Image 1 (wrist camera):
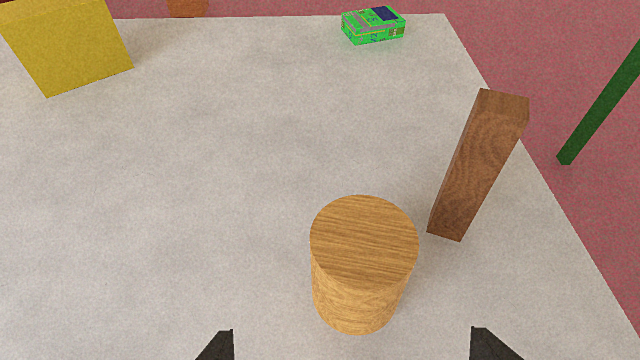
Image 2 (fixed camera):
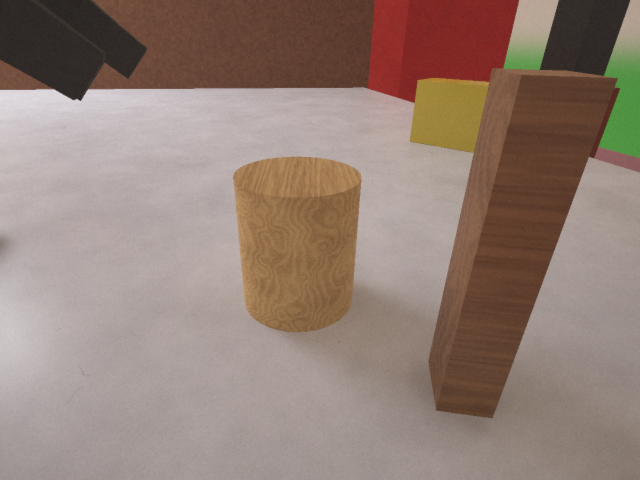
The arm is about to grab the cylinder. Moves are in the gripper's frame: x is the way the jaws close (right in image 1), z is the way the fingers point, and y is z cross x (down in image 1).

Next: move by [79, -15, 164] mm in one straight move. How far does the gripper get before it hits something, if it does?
About 70 mm

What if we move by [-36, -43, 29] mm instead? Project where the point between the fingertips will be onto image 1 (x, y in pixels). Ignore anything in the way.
[248, 197]
